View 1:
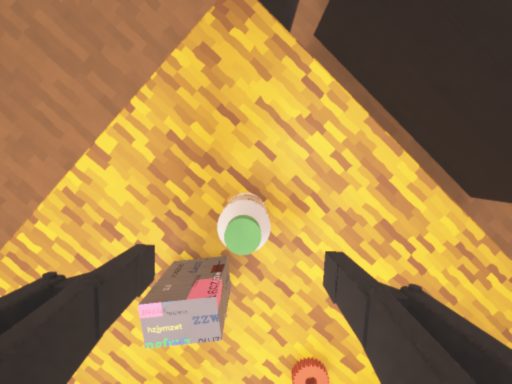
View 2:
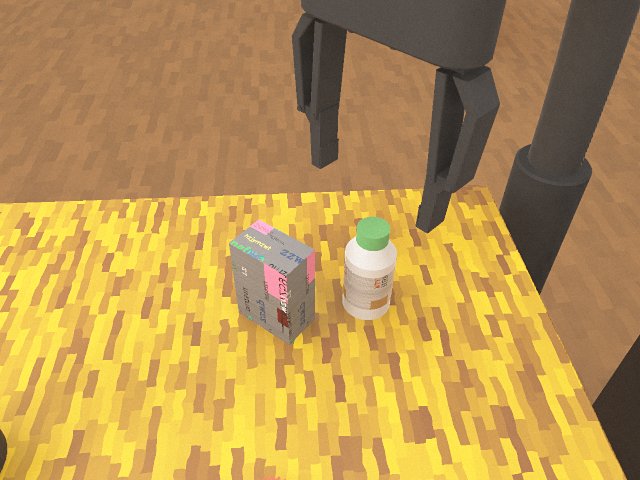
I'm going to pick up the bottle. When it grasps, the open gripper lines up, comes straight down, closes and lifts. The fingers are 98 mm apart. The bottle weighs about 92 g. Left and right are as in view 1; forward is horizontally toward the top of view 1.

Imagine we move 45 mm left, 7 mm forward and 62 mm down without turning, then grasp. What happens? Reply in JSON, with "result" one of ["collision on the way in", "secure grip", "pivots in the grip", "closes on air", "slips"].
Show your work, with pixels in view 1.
Open fingertips: (128, 225) and (248, 230)
Their height above the table: 75 mm
Way in: a finger hits the bottle at (248, 250).
Answer: {"result": "collision on the way in"}
